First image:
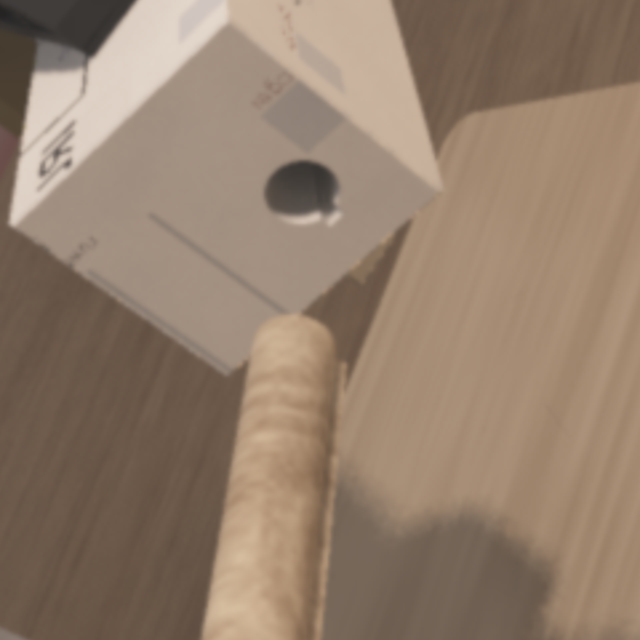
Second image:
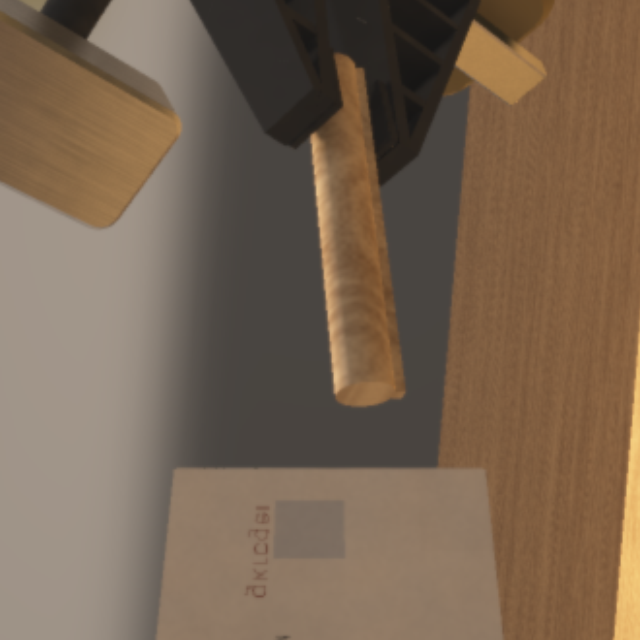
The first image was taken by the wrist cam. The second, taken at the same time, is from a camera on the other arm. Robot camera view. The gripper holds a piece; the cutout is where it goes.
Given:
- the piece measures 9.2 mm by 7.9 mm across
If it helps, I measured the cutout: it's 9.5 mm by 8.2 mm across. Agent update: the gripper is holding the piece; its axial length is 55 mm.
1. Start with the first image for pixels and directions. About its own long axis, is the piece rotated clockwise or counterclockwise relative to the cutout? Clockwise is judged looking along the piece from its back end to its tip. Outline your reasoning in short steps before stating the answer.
Across its tip, its midline runs from (253, 324) to (335, 367)
Matched to the cutout, that would run from (259, 318) to (328, 373)
So it's rolled about 14° counterclockwise
Final answer: Counterclockwise
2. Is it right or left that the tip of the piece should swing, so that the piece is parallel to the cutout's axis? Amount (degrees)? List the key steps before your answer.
Tip at (294, 346)
30 mm back along its center line: (257, 615)
If it were straight, that would be at (322, 602)
The difference has a component of 66.8 px left
At about 12.82 px/mm, that's 66.8 / 12.82 = 5.2 mm
Its back end leans asin(5.2 / 30) = 10° that way, so its tip points right
Final answer: Left, 10°
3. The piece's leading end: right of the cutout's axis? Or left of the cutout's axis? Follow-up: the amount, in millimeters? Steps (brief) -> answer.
Tip at (294, 346), cutout at (302, 192)
Gap along the axis ≈ 21.5 mm
Pushed straight in, it lands at (279, 214)
Its miss has a component of 24.9 px left
Scale that way ≈ 9.28 px/mm
Offset = 24.9 / 9.28 = 2.7 mm
Final answer: Left, 2.7 mm
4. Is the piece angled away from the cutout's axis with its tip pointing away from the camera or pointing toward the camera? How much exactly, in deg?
Toward, 2°
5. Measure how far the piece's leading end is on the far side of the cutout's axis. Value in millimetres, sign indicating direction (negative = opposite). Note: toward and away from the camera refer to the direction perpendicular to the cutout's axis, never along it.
2.5
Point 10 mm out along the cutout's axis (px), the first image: (309, 248)
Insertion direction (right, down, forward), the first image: [-0.06, -0.44, 0.89]
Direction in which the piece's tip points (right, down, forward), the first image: [0.11, -0.49, 0.86]
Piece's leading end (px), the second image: (365, 394)
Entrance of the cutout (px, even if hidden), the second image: (367, 565)
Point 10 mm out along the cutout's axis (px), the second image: (365, 488)
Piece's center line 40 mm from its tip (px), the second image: (338, 146)
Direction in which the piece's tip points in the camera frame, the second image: [0.08, 0.83, -0.55]
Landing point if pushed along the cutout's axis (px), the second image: (369, 552)
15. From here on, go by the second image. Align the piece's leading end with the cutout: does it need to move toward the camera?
No
